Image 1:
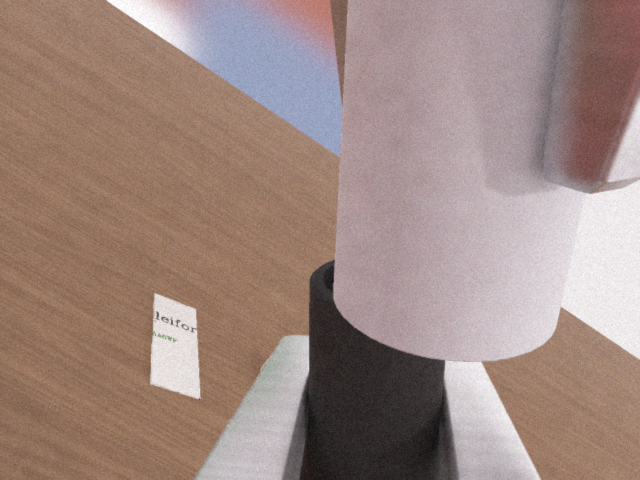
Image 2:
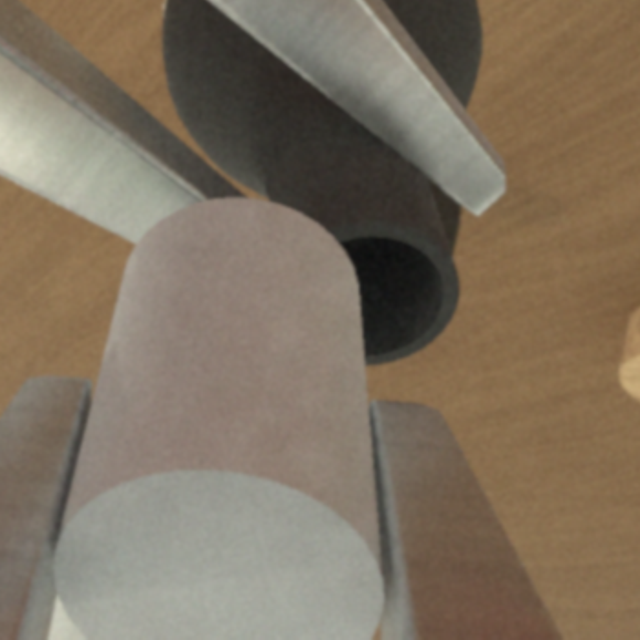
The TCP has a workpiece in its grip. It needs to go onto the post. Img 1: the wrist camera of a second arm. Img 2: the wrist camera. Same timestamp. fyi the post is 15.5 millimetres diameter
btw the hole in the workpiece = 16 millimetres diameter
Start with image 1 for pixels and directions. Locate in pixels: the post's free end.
[380, 278]

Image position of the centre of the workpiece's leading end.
[440, 301]

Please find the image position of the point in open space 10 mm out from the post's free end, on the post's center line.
[384, 190]

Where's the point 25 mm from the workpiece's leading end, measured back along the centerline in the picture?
[480, 5]

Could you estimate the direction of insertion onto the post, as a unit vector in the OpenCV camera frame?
[-0.01, 0.94, 0.34]

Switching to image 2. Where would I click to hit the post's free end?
[367, 298]

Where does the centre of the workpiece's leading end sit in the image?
[238, 296]

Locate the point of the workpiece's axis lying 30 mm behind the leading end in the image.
[215, 586]

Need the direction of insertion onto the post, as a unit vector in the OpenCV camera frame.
[0.07, -0.52, 0.85]

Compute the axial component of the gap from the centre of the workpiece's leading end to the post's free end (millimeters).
2.3 mm

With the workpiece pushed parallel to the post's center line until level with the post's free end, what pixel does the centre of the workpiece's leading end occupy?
[238, 281]

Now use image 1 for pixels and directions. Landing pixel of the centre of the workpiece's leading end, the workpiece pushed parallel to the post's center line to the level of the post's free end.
[438, 323]

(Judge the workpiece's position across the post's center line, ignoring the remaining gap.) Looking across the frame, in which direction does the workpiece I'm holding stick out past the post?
To the right.

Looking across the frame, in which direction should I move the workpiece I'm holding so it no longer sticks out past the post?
To the left.

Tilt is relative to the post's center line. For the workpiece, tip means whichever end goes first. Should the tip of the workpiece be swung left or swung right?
It should be swung right.

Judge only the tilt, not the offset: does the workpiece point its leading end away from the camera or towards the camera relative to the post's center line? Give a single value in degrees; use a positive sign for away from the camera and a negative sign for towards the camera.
3

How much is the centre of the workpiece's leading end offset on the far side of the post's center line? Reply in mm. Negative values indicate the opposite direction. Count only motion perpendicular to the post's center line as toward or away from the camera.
-9.4

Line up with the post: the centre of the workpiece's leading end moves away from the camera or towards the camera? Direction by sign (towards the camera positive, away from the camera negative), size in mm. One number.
-9.4
